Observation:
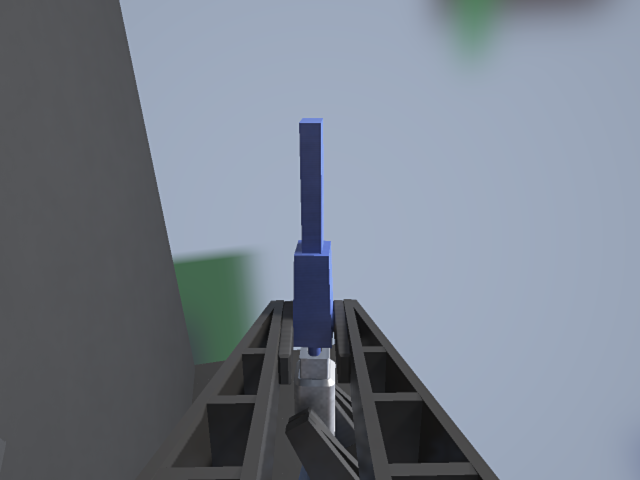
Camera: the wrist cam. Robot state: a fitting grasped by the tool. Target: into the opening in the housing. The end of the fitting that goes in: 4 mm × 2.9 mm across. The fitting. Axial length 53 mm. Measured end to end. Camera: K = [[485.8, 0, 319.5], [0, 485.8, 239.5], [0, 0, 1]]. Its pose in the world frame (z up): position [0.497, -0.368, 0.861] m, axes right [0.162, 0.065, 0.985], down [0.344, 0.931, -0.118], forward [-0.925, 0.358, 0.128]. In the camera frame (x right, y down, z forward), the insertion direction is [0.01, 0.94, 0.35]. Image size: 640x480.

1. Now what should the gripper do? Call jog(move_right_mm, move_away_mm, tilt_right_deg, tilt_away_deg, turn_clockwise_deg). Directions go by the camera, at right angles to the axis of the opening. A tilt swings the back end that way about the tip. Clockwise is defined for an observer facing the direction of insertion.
jog(0.1, 4.2, 0, 1, -2)
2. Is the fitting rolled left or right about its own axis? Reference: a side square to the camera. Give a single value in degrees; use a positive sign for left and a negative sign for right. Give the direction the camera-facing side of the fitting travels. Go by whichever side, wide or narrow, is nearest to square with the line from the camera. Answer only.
5
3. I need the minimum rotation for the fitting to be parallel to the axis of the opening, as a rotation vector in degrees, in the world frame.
[0, 0, -1]
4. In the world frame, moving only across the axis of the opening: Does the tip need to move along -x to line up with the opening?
yes
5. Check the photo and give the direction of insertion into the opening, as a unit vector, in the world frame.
[0.00, 1.00, -0.06]
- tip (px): x=314, y=351
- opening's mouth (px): x=314, y=349
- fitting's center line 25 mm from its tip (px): x=313, y=253
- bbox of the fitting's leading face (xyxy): [307, 346, 320, 356]
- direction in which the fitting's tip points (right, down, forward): [0.01, 0.93, 0.37]
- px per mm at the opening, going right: 4.1
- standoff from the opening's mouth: 2.0 mm
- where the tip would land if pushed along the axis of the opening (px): x=314, y=359
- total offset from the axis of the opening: 4.2 mm
